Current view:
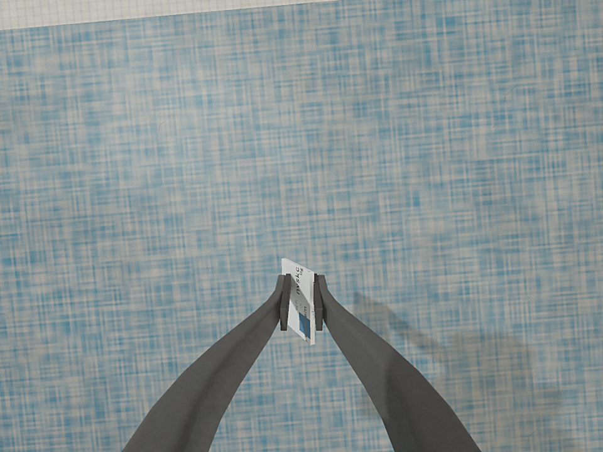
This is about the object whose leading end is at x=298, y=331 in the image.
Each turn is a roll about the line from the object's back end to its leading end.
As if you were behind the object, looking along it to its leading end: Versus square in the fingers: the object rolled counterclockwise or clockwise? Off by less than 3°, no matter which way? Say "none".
Counterclockwise

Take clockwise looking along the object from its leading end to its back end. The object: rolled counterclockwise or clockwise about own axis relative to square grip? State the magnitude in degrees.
Clockwise, 32°

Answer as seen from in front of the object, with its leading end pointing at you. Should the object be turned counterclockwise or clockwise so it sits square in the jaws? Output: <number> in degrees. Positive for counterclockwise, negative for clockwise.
+32

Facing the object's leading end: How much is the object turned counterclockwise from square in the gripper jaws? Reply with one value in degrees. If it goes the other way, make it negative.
-32
